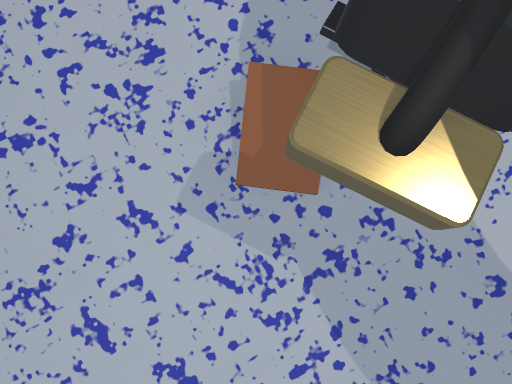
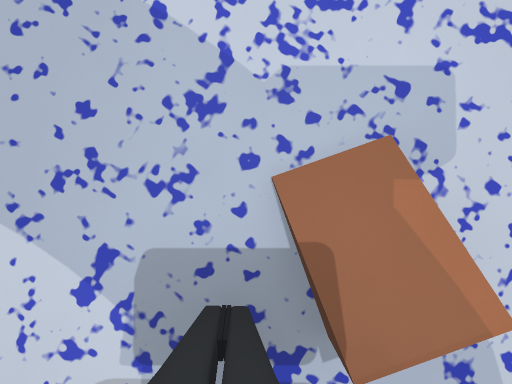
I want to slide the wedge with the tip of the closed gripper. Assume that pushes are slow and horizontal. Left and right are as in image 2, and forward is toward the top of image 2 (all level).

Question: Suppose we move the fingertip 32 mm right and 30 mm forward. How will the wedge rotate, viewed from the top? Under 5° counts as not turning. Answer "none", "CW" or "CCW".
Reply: CW
